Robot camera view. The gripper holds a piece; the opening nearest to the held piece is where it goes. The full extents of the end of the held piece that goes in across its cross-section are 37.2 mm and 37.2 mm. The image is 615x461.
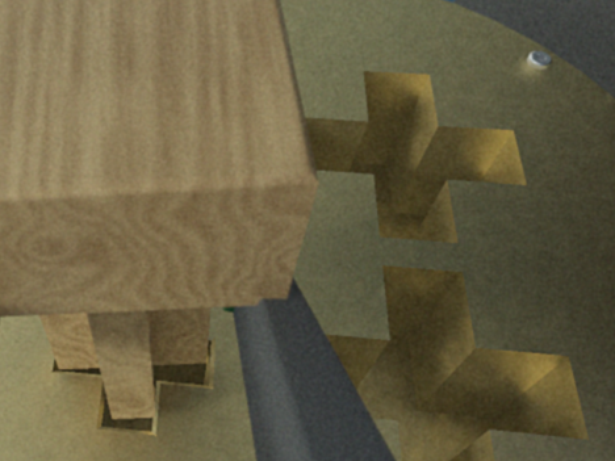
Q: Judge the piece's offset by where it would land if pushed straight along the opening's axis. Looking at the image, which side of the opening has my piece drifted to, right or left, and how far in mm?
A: Left, 0.7 mm
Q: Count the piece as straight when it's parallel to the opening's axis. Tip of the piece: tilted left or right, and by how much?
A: Right by 2°
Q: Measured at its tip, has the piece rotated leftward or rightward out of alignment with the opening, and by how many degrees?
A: Rightward, 2°
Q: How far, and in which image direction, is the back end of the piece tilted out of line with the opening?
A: 2° to the left
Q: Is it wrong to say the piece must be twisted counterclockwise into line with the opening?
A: Yes
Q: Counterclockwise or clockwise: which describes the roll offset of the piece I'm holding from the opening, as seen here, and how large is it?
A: Counterclockwise, 8°.
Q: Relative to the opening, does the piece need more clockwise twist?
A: Yes.
